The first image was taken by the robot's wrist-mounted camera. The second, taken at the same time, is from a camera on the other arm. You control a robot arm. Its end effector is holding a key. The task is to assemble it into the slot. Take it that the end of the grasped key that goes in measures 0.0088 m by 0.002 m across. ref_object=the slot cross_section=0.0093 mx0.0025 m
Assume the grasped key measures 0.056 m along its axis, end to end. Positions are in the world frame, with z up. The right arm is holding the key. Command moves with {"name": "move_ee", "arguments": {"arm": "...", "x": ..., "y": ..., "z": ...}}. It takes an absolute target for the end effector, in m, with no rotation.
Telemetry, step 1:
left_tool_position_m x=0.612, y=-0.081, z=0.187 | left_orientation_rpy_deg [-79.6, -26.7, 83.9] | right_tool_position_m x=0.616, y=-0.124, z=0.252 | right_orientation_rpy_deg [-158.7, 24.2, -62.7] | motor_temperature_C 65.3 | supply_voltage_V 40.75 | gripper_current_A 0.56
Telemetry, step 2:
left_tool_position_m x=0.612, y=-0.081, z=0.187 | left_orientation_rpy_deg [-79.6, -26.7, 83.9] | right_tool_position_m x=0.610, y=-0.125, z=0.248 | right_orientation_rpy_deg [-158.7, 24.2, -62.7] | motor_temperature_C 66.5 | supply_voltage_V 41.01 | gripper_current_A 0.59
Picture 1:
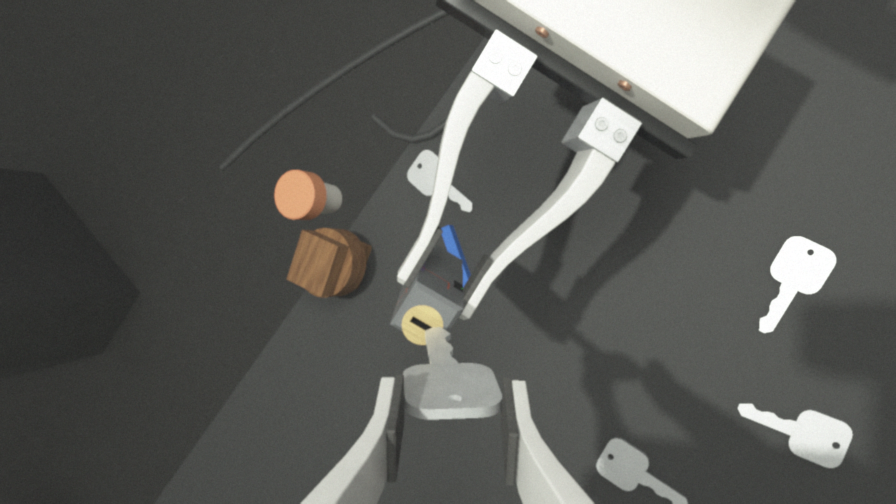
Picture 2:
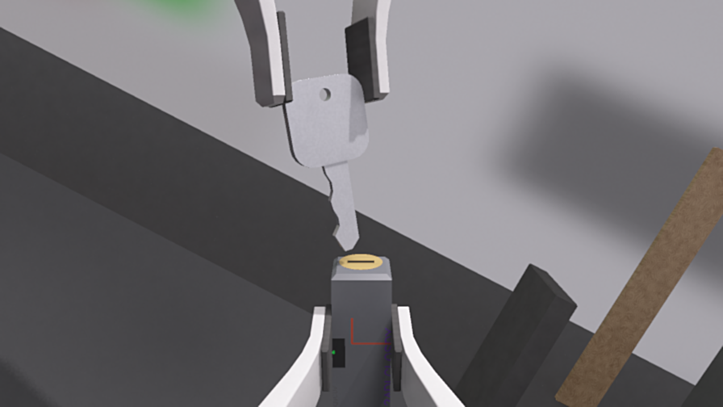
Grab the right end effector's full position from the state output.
x=0.610, y=-0.125, z=0.248
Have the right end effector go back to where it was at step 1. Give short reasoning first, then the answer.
Now at x=0.610, y=-0.125, z=0.248
Move by x=0.006, y=0.001, z=0.004
x: 0.610 + 0.006 = 0.616
y: -0.125 + 0.001 = -0.124
z: 0.248 + 0.004 = 0.252
Answer: {"name": "move_ee", "arguments": {"arm": "right", "x": 0.616, "y": -0.124, "z": 0.252}}
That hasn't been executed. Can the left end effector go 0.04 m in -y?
{"name": "move_ee", "arguments": {"arm": "left", "x": 0.612, "y": -0.121, "z": 0.187}}
